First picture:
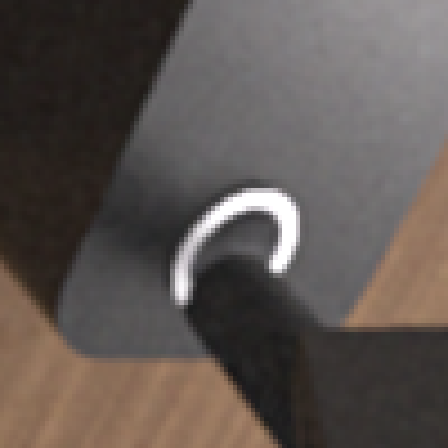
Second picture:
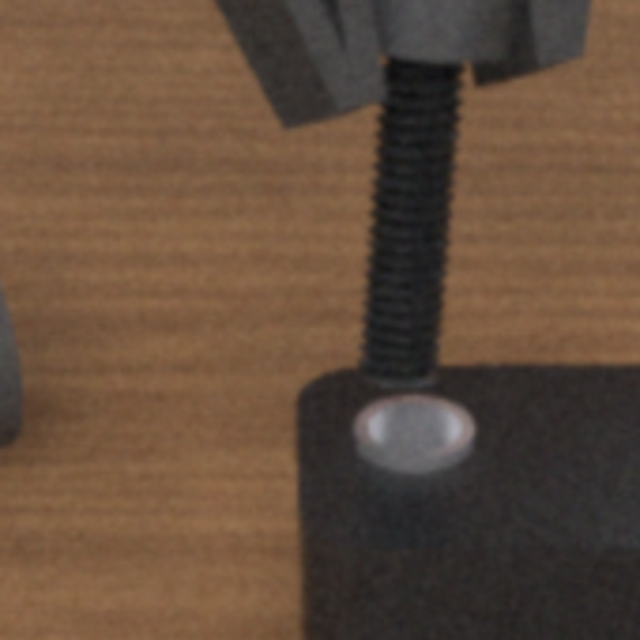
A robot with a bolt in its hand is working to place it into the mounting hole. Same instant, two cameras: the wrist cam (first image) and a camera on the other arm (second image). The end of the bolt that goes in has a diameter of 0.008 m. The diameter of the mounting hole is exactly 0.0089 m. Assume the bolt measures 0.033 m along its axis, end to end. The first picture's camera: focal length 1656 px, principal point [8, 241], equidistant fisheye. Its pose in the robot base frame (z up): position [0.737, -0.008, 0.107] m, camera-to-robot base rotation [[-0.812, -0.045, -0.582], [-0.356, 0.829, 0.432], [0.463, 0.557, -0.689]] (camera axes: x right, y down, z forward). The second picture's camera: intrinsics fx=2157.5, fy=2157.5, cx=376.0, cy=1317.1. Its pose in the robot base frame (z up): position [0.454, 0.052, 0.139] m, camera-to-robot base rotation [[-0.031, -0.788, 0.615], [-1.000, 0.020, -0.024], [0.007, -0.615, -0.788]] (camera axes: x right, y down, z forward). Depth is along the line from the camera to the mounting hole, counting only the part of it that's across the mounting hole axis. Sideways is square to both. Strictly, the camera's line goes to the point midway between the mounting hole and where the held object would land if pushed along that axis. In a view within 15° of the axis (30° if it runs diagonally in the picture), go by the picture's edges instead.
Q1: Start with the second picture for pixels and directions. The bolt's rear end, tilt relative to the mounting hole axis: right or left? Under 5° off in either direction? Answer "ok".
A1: ok
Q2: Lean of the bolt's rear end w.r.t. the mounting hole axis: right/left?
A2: Right
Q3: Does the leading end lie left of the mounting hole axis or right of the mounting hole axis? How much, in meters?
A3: Left, 0.0017 m
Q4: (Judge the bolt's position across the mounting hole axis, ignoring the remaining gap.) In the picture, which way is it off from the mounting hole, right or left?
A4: left
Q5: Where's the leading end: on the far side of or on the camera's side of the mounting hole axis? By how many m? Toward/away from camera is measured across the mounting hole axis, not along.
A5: Far side, 0.0024 m
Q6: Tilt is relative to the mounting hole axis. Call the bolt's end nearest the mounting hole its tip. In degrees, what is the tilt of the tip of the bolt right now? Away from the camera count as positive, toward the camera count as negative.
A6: -14°
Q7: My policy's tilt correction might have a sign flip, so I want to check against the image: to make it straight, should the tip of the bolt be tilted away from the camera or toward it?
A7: The tip should be tilted away from the camera.
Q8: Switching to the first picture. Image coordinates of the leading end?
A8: [230, 295]
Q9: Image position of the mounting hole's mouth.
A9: [236, 253]
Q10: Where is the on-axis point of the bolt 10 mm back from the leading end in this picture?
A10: [284, 365]
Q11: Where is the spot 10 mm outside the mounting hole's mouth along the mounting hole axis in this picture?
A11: [311, 330]
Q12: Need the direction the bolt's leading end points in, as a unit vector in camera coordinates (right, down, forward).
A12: [-0.28, -0.46, 0.84]
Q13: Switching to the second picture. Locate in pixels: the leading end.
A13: [397, 378]
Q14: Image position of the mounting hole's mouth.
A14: [414, 426]
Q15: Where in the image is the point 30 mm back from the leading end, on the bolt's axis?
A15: [426, 15]
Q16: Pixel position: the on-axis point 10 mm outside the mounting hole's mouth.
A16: [416, 325]
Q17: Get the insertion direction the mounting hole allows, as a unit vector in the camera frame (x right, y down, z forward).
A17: [-0.01, 0.62, 0.79]
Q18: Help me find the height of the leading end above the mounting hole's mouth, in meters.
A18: 0.0035 m
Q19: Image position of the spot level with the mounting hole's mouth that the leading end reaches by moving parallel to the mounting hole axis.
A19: [397, 413]
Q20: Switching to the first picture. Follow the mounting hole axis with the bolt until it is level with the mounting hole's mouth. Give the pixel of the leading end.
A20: [205, 269]
